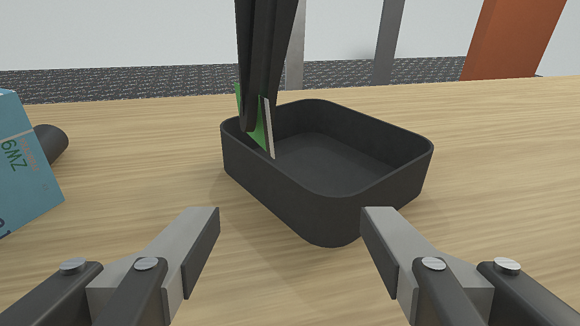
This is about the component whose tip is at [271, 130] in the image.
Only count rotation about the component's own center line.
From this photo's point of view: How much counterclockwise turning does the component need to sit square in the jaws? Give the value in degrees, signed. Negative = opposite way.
-13
